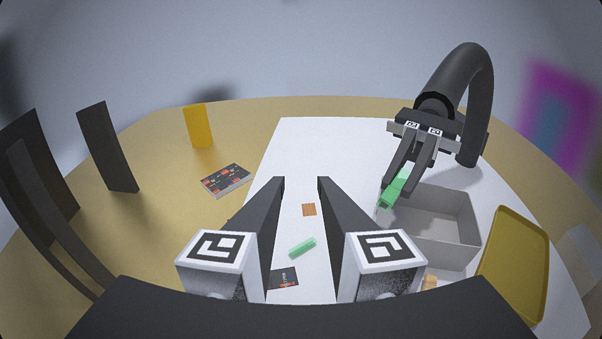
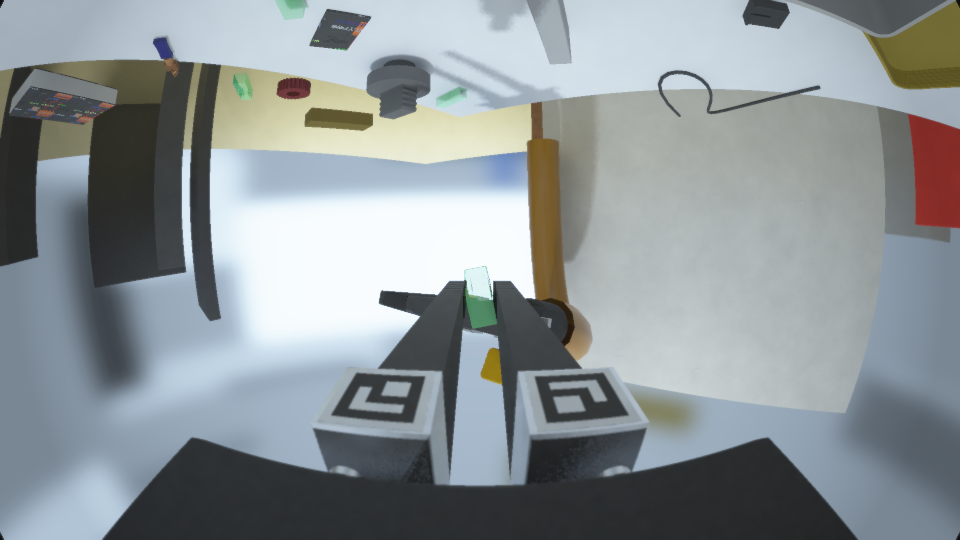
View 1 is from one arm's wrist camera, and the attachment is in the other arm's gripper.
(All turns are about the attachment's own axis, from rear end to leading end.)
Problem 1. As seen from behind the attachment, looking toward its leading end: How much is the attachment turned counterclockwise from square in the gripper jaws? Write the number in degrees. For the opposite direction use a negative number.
10.7

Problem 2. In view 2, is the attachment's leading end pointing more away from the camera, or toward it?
away
